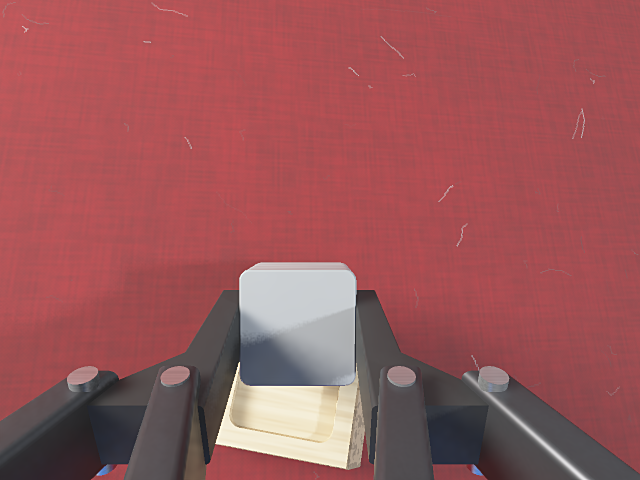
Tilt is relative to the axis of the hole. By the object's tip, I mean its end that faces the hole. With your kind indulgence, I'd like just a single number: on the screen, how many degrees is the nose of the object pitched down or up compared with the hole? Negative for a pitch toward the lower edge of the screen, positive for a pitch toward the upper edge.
+18.6°
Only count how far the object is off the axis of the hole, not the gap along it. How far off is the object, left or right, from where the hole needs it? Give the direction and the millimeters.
3.5 mm right
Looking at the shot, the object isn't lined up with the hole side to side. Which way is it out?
Right
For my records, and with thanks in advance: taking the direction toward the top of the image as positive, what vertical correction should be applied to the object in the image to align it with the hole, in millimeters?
-18.6 mm
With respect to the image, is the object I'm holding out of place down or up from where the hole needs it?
up
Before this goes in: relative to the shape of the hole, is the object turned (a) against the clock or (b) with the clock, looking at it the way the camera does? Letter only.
a
